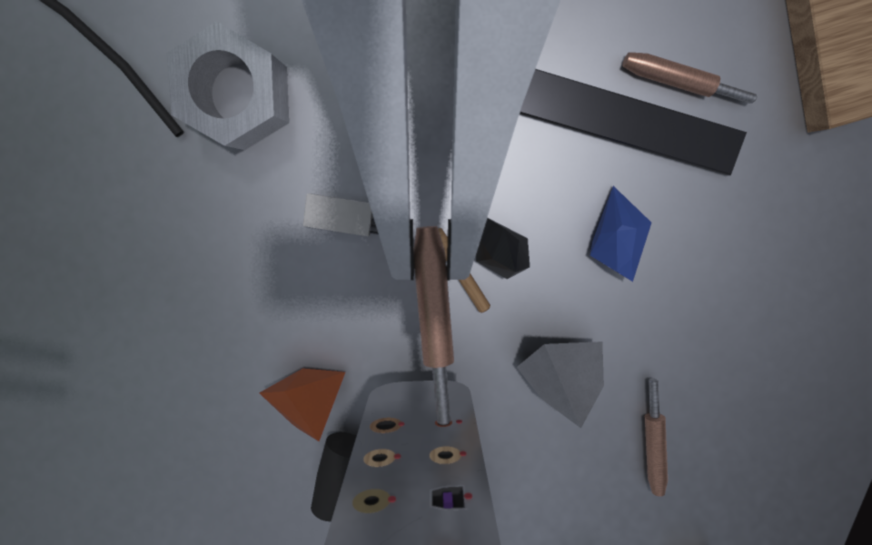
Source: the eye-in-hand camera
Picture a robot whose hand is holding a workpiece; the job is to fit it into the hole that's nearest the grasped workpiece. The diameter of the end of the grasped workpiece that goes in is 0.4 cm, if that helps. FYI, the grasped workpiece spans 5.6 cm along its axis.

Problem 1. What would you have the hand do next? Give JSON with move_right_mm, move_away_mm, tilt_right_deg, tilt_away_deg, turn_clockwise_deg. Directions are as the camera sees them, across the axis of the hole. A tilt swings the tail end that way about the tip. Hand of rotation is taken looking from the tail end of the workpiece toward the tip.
{"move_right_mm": 0.0, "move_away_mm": 0.1, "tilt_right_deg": 3, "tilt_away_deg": 0, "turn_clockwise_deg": 0}
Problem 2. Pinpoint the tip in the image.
(444, 422)
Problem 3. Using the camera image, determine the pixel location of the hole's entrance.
(445, 454)
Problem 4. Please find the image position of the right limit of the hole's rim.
(453, 454)
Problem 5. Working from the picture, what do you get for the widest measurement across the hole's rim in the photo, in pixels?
16
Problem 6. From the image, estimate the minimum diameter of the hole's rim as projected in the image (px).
8
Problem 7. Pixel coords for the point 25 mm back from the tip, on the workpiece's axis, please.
(436, 337)
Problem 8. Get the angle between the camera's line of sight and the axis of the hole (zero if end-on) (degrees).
60
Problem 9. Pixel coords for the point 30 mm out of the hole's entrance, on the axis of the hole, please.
(441, 354)
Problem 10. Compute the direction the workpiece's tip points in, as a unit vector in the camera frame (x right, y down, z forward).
[0.09, 0.98, 0.15]
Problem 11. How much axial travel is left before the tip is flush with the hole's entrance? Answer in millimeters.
10.0 mm
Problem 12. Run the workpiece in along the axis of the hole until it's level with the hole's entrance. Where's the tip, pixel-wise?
(445, 455)
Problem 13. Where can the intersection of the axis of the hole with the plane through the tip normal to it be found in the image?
(444, 422)
